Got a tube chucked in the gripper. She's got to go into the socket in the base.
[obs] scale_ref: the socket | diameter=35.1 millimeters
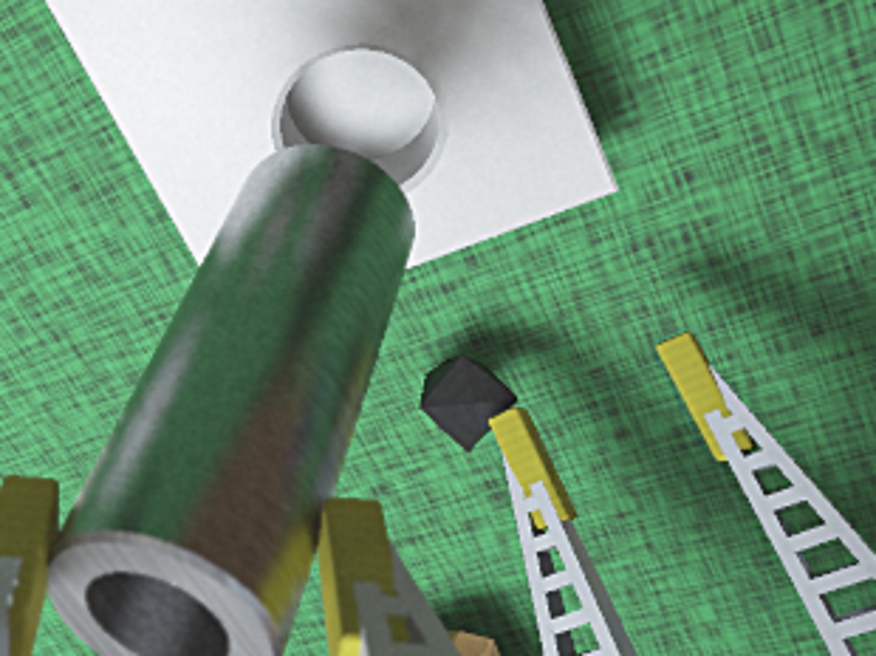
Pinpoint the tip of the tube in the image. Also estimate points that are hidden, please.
(325, 220)
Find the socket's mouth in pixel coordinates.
(358, 128)
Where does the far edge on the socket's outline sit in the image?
(353, 199)
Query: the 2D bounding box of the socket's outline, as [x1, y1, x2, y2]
[279, 52, 439, 199]
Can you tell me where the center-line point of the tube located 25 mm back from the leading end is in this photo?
(289, 304)
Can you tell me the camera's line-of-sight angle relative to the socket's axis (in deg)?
22
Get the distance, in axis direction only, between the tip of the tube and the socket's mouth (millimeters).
45.2
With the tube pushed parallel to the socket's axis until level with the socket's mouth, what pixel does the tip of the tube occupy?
(333, 129)
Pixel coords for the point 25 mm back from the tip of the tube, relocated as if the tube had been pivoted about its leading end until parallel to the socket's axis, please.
(319, 286)
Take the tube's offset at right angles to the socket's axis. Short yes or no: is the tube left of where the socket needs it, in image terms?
Yes
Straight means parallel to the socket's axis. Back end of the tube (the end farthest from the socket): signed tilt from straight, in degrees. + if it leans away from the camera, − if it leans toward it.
11°
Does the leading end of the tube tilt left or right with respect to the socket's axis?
Right
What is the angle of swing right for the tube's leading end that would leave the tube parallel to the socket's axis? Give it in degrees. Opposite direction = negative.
-11
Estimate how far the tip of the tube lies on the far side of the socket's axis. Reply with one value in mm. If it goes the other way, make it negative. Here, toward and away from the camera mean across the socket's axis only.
+0.5
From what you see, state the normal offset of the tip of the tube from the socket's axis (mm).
5.6
